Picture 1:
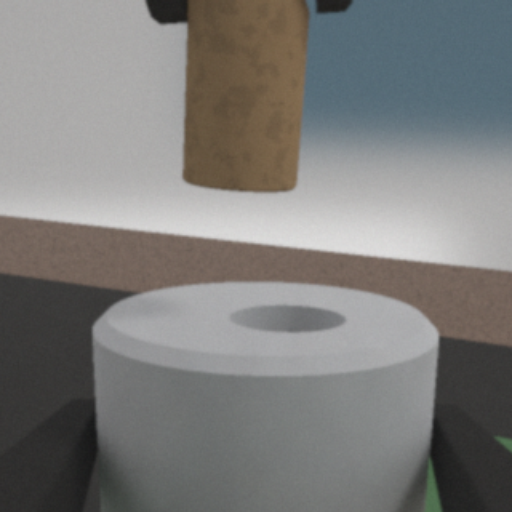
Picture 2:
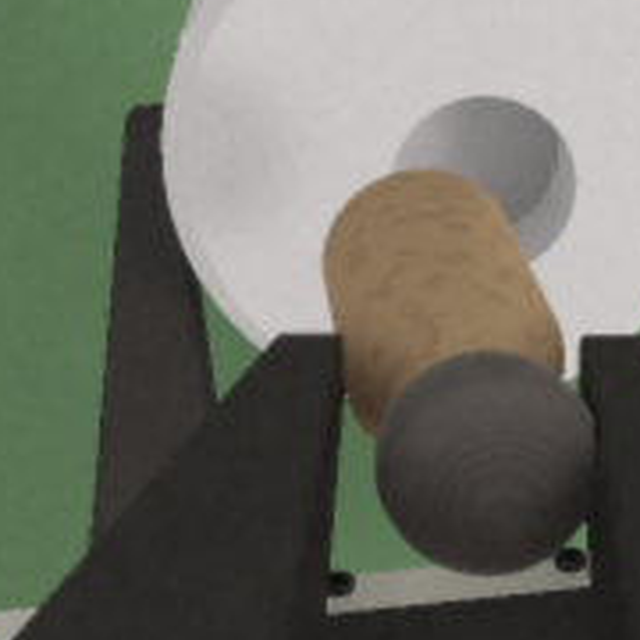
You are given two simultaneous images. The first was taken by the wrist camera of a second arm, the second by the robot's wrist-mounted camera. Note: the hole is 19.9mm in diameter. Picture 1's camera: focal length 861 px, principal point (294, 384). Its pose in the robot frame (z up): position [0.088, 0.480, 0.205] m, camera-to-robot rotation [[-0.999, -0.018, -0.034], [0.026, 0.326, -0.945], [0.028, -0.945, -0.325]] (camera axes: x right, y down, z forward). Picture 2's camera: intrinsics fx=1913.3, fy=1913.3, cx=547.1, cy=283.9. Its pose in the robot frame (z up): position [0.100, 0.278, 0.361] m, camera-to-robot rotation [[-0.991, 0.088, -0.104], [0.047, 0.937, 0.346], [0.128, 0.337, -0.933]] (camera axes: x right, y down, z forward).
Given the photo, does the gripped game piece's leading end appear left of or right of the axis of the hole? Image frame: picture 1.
Left
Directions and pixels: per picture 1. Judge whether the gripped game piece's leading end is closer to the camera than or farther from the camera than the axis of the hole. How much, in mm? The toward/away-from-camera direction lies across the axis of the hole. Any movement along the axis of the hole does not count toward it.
Closer, 0.3 mm
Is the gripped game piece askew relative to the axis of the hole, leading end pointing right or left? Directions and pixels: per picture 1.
Left
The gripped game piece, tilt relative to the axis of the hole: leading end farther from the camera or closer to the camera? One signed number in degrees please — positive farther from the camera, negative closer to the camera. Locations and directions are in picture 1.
2
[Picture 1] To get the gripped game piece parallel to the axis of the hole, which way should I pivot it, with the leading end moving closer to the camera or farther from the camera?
Closer
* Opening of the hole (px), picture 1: (287, 317)
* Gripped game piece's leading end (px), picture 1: (239, 184)
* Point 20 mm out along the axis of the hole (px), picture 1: (290, 198)
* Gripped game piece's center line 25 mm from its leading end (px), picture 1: (248, 17)
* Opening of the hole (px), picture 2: (484, 187)
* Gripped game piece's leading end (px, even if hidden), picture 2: (419, 260)
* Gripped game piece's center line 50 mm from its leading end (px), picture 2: (498, 494)
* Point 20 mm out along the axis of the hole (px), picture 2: (503, 243)
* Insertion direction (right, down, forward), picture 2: [-0.12, -0.32, 0.94]
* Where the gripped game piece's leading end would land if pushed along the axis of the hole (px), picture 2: (406, 196)
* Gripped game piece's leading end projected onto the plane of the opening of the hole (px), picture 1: (238, 317)
